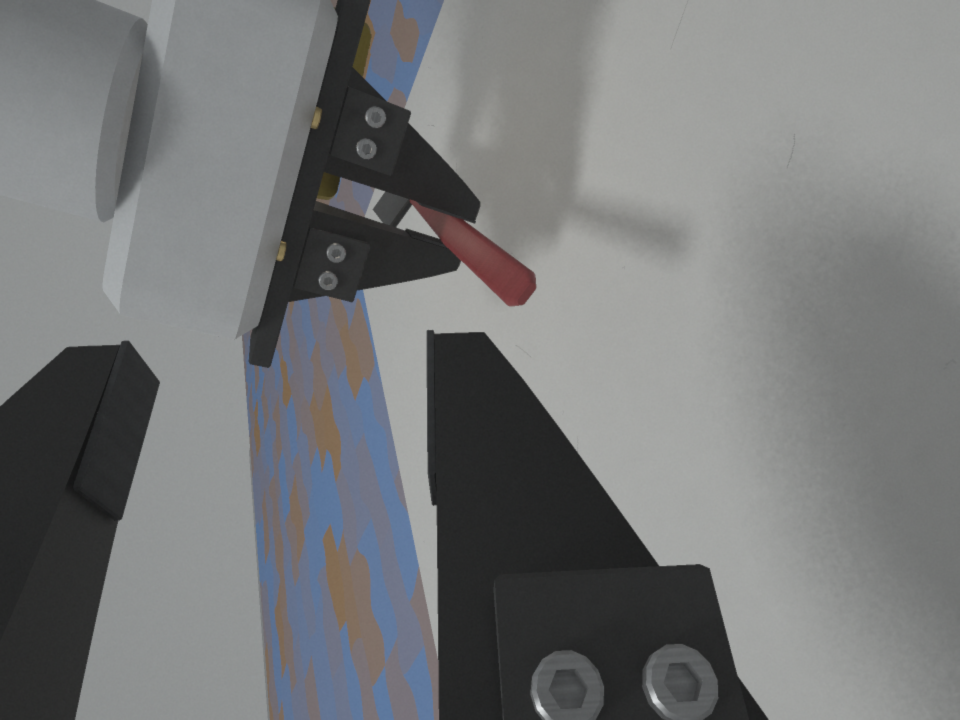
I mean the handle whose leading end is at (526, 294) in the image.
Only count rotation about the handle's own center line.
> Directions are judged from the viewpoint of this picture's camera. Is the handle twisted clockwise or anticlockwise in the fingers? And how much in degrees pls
18° clockwise
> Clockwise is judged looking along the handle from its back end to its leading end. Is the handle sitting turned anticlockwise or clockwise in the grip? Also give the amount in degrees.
18° anticlockwise
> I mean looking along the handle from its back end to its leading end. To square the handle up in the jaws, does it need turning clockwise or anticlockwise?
clockwise
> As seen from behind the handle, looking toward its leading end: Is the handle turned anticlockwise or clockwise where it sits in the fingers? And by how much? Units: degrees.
18° anticlockwise
